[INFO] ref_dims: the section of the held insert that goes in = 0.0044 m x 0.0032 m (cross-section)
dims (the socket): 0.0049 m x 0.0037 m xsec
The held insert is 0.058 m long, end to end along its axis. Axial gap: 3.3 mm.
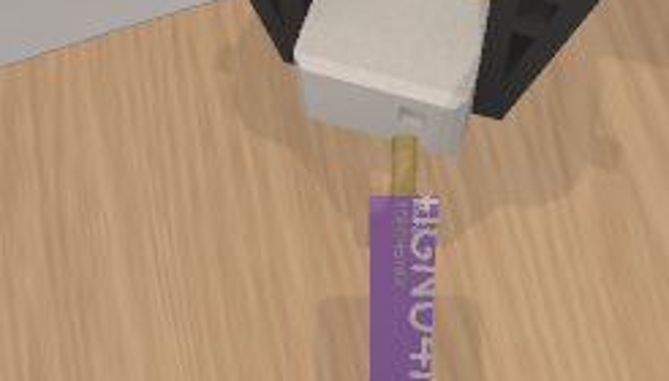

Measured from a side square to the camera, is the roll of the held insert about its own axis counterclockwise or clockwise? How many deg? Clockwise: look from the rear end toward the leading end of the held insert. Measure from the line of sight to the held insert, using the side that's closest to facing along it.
Unclear from this view: probably between 30 deg clockwise and 7 deg counterclockwise. A closer look or another angle would help.
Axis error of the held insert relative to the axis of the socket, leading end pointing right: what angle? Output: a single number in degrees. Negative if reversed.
-16
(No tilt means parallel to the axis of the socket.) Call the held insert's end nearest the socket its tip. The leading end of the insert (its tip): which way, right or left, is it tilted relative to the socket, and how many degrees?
Left, 16°
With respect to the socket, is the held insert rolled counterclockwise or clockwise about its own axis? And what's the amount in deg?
Unclear from this view: probably between 20 deg clockwise and 17 deg counterclockwise. A closer look or another angle would help.
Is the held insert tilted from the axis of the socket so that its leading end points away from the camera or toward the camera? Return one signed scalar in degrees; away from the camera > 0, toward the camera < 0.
-5
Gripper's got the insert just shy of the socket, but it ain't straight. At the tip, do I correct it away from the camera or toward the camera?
Away
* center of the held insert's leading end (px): (404, 139)
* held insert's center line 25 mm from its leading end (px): (400, 334)
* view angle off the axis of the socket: 65 deg
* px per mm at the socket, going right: 7.8
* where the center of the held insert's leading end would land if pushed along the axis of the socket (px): (411, 117)
